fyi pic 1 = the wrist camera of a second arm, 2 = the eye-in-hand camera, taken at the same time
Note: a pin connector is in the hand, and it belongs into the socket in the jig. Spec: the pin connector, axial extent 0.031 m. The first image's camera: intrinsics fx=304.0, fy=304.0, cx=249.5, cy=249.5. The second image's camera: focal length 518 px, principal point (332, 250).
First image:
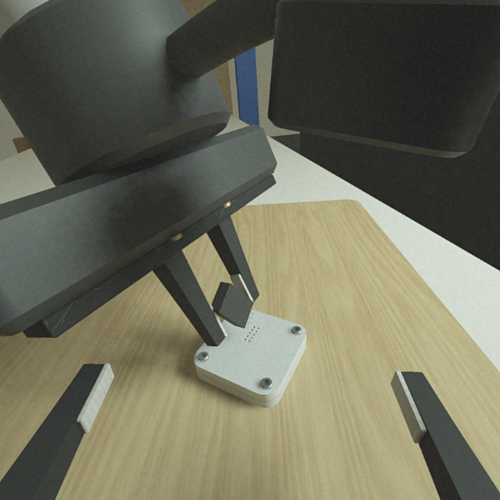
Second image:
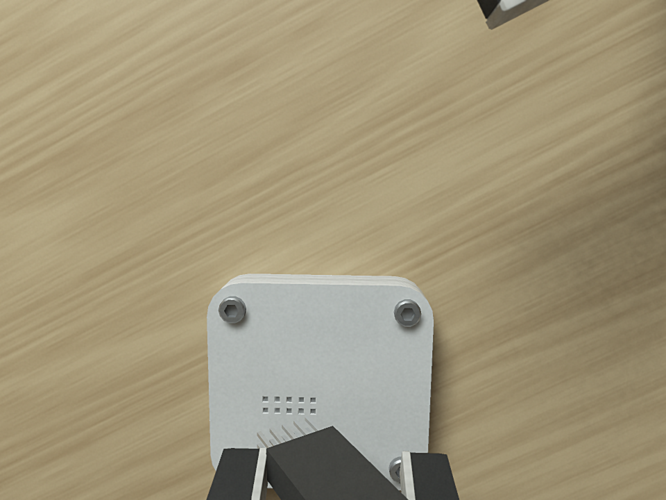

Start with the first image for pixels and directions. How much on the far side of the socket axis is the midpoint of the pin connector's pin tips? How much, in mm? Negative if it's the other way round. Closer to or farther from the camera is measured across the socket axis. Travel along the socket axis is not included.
0.0

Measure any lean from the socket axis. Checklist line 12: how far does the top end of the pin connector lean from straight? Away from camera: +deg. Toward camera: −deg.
-26°

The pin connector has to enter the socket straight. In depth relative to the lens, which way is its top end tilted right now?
Toward the lens

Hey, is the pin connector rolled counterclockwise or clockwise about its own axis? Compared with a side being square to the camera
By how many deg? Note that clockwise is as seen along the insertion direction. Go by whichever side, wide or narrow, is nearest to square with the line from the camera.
Counterclockwise, 18 degrees

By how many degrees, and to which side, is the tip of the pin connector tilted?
23° to the right

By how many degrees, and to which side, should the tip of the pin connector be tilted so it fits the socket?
23° to the left
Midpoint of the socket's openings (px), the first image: (251, 333)
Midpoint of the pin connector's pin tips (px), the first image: (250, 318)
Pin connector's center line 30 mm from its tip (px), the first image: (220, 297)
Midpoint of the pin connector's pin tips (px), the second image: (283, 431)
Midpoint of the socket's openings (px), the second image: (289, 405)
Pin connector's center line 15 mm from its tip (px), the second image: (324, 478)
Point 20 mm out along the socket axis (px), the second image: (276, 457)
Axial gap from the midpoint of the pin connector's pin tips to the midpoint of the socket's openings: 10.9 mm
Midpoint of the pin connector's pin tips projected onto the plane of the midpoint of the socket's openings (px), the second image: (289, 405)
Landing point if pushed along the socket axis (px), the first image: (251, 333)
